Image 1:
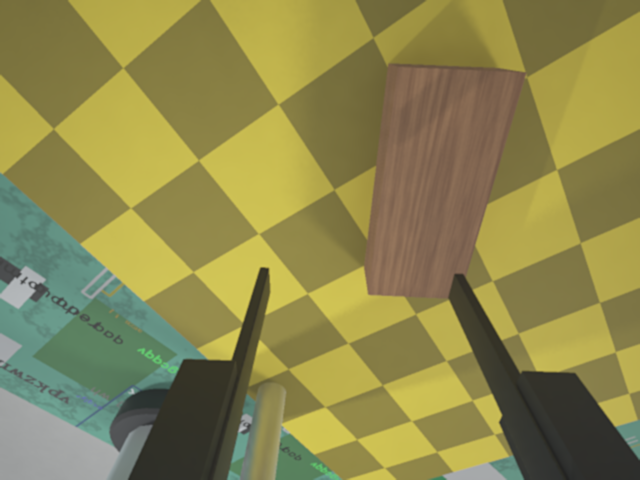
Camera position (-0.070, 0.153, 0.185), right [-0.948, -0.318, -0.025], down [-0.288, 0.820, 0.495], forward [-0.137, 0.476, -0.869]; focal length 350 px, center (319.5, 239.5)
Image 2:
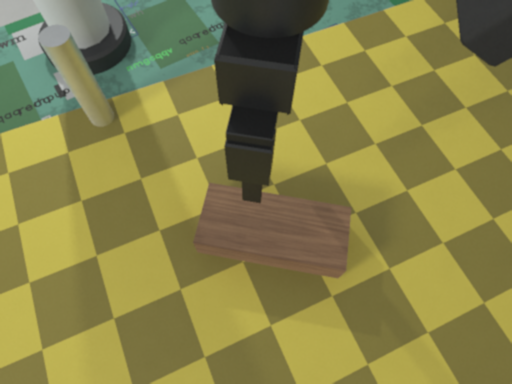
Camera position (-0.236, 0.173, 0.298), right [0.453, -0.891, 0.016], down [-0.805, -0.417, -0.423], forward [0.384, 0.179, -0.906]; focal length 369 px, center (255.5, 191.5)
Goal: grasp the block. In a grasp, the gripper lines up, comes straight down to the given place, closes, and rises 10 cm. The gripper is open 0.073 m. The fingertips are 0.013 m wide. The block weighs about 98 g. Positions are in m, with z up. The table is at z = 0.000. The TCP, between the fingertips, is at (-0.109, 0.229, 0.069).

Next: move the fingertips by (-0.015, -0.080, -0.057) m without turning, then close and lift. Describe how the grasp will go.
It's held firmly, and lifts cleanly.
